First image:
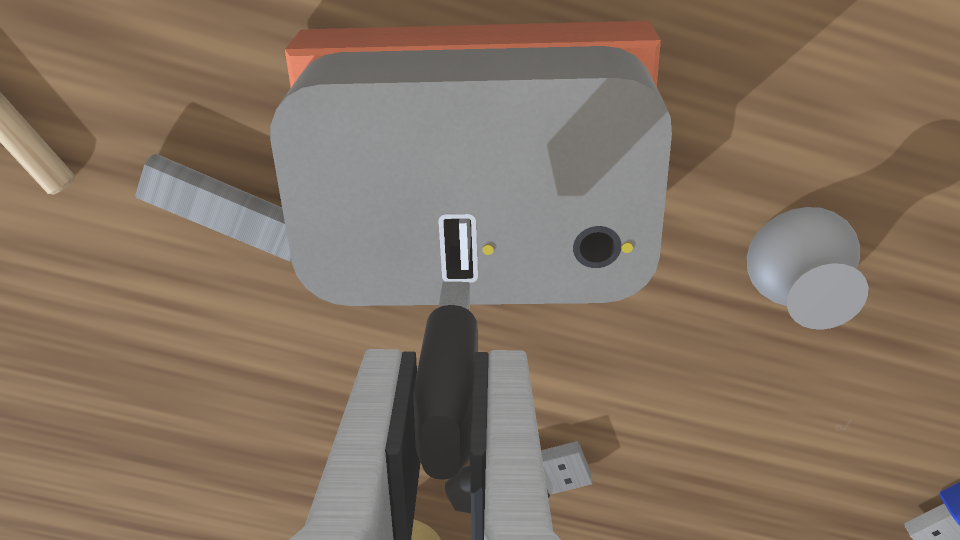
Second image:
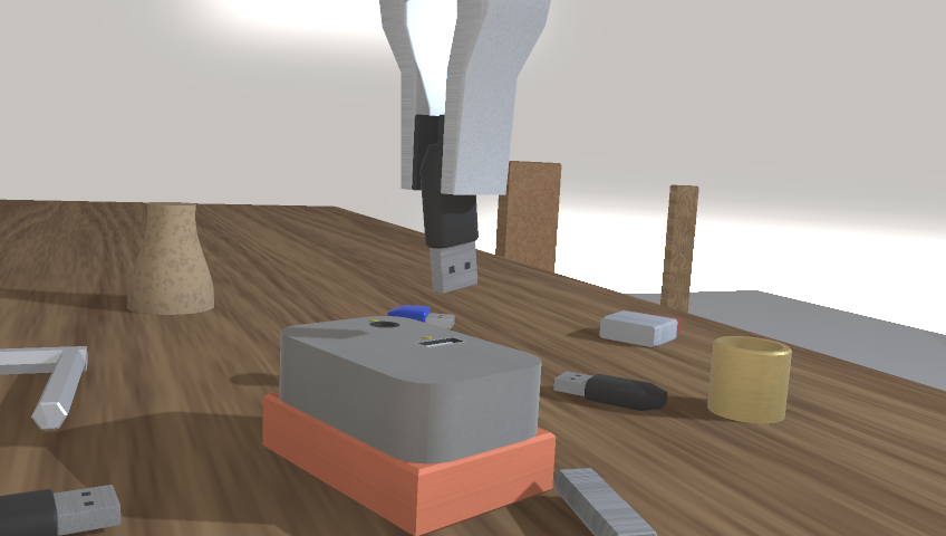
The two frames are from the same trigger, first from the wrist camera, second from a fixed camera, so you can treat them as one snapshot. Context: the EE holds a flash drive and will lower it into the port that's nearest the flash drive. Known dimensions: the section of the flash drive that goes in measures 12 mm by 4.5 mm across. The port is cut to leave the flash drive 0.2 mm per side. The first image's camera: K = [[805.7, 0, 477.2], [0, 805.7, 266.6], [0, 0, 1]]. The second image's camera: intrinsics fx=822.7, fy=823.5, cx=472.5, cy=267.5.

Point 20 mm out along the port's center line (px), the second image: [444, 266]
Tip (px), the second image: [455, 287]
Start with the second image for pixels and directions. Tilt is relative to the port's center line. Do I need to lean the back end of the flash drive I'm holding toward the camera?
No.
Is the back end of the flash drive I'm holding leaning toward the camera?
Yes.
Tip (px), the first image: [456, 314]
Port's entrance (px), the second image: [440, 342]
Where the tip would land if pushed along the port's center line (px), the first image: [460, 270]
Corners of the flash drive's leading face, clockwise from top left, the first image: [442, 281], [469, 281], [470, 346], [443, 346]
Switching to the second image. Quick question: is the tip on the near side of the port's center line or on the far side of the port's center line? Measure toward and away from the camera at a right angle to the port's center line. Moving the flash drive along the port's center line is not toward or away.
Far side
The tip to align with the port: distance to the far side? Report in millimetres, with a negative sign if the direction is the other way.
-3
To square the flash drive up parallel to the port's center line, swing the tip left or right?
Left
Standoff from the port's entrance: 14 mm
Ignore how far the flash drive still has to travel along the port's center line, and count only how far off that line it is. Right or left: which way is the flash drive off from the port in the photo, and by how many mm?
Right, 3 mm
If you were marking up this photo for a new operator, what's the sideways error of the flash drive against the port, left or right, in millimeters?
Right, 3 mm
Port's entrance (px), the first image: [458, 249]
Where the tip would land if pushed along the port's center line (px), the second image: [452, 340]
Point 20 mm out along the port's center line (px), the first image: [452, 312]
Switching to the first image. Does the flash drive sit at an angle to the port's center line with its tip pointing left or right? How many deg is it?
1° right
